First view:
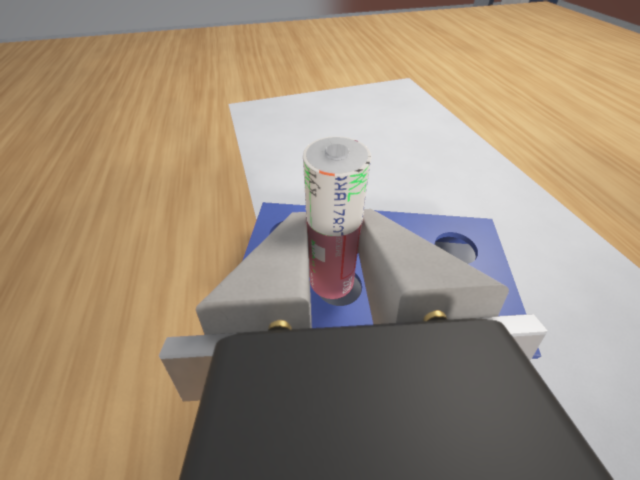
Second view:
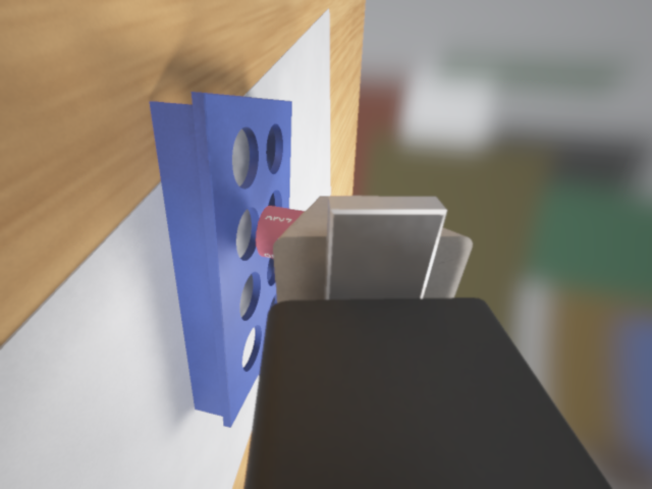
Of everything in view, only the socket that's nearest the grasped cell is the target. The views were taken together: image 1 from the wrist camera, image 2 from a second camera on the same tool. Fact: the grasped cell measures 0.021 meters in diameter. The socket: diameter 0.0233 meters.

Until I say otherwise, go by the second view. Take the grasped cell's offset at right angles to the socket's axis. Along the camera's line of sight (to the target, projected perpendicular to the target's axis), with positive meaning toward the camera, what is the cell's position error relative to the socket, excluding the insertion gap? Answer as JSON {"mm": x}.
{"mm": 4.0}
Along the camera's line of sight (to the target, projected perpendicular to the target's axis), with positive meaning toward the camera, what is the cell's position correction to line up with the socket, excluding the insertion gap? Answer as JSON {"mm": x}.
{"mm": -4.0}
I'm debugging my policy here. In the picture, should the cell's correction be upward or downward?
Downward
